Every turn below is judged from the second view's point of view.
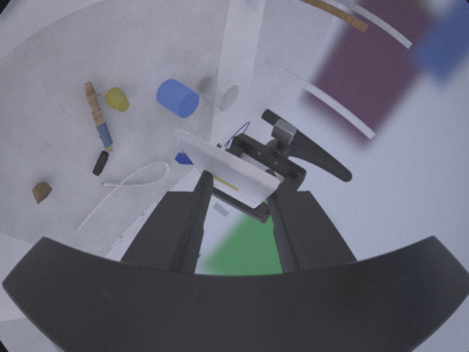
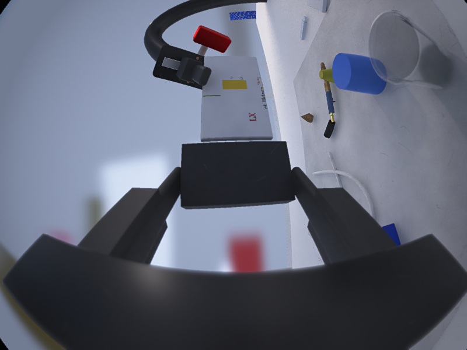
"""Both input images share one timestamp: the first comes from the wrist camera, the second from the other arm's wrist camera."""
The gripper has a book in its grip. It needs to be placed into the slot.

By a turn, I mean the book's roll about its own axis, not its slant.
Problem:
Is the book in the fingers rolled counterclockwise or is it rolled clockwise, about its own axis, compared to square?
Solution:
Counterclockwise

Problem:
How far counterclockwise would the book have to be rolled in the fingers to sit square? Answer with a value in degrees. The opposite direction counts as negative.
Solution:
-29
